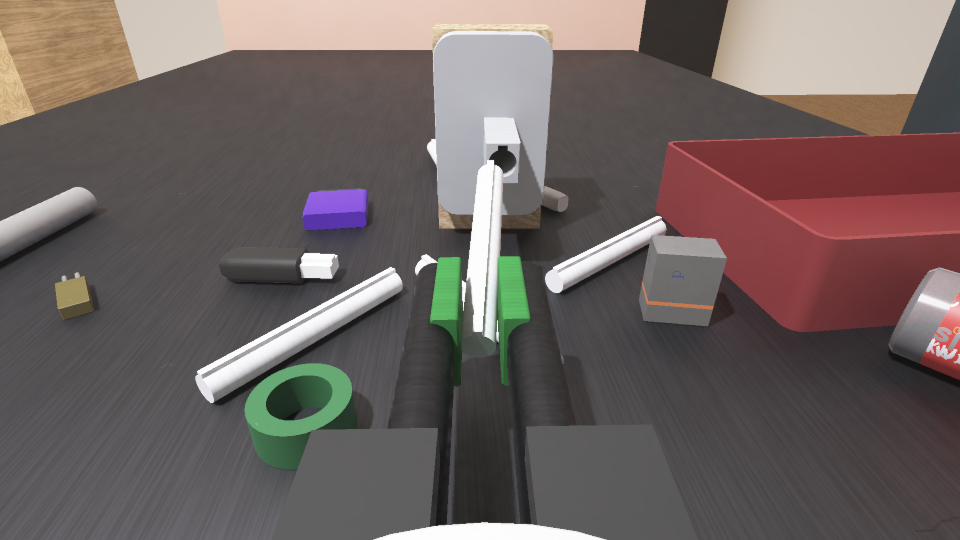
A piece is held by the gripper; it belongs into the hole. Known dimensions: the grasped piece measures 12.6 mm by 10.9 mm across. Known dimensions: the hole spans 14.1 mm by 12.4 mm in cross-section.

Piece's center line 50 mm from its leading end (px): [484, 255]
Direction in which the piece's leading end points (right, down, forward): [0.06, -0.70, 0.71]
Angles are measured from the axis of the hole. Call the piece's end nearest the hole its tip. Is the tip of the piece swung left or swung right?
It's swung right.
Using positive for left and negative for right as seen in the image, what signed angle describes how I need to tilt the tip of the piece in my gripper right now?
6°
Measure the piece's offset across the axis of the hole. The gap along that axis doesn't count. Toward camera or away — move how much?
1.9 mm toward the camera.
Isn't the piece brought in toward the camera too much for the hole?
No
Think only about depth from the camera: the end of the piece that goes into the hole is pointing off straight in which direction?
Toward the camera
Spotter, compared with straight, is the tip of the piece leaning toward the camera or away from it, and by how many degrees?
Toward the camera, 14°
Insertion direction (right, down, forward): [-0.01, -0.49, 0.87]
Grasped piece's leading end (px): [490, 175]
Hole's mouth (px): [502, 163]
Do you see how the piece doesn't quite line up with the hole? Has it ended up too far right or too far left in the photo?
It's ended up too far left.
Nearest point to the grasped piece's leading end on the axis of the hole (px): [503, 169]
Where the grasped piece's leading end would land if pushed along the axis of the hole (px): [490, 169]
